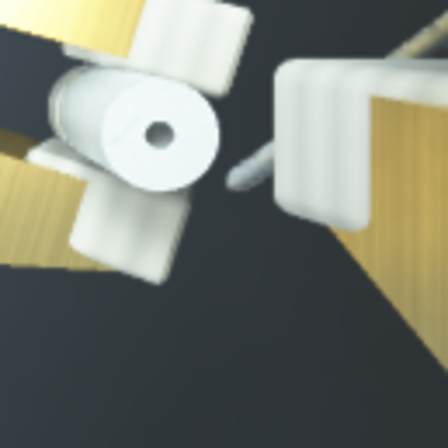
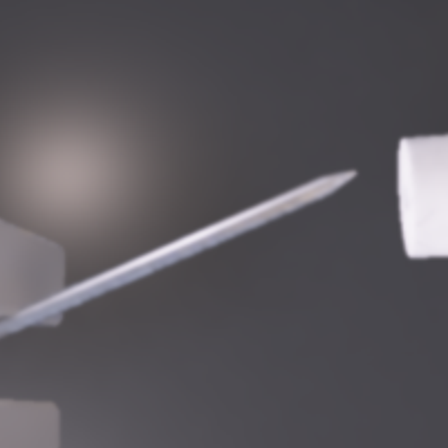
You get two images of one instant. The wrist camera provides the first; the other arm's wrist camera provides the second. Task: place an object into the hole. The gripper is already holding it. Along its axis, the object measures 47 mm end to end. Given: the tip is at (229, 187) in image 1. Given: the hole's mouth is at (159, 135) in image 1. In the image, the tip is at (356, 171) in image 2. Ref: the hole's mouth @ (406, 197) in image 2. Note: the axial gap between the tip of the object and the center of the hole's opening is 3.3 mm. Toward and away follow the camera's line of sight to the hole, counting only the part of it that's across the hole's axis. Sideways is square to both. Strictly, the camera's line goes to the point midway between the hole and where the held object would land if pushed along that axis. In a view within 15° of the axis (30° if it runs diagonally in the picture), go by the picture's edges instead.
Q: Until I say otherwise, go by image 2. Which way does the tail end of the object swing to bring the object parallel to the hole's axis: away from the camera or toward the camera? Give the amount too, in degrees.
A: Away, 6.4°
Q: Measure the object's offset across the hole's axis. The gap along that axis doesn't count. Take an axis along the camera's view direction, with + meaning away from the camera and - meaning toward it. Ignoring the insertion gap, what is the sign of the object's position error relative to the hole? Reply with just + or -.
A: +
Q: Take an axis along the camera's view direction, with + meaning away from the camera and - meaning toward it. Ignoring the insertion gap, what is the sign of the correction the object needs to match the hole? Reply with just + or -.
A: -
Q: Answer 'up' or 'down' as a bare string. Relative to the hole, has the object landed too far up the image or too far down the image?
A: up
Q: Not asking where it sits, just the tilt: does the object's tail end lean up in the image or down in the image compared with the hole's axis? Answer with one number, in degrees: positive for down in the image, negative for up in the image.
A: 20.8
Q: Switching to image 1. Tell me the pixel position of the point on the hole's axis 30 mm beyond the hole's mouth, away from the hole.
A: (314, 197)
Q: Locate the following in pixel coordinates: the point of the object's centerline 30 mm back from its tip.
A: (406, 64)
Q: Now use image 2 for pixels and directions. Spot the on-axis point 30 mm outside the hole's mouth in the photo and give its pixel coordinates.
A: (36, 217)
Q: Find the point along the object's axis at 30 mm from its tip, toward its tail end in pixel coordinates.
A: (37, 311)
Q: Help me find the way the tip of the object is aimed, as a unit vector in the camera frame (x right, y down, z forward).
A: [0.90, -0.41, -0.15]
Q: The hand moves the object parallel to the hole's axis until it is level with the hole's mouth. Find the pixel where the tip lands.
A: (398, 169)
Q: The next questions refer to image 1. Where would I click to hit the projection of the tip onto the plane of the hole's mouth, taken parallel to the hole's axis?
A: (215, 180)
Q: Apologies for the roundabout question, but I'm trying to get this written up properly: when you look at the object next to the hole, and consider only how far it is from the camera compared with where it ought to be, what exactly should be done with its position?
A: Move it closer to the camera
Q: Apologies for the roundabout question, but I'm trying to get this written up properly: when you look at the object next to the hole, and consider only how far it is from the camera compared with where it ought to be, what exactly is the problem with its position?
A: It's too far from the camera
